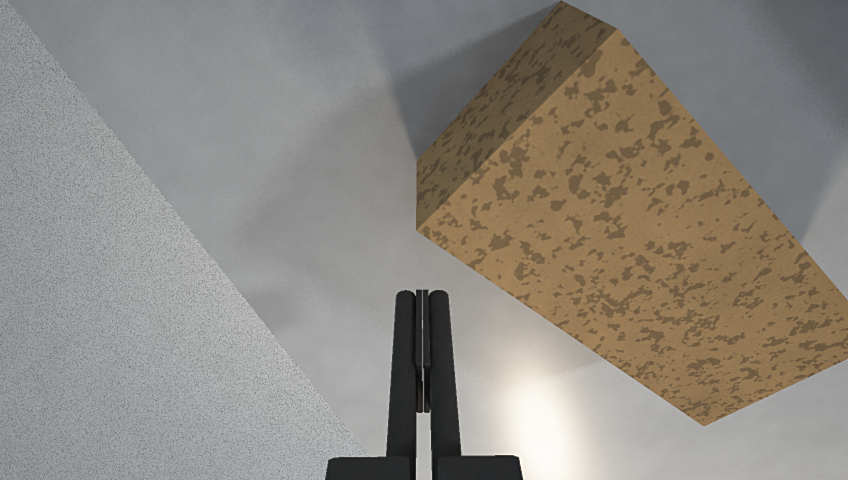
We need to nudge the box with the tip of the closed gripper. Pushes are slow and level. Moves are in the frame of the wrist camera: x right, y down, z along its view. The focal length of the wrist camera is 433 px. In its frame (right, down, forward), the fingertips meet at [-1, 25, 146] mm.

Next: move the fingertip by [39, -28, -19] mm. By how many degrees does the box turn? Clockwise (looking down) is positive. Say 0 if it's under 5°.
20
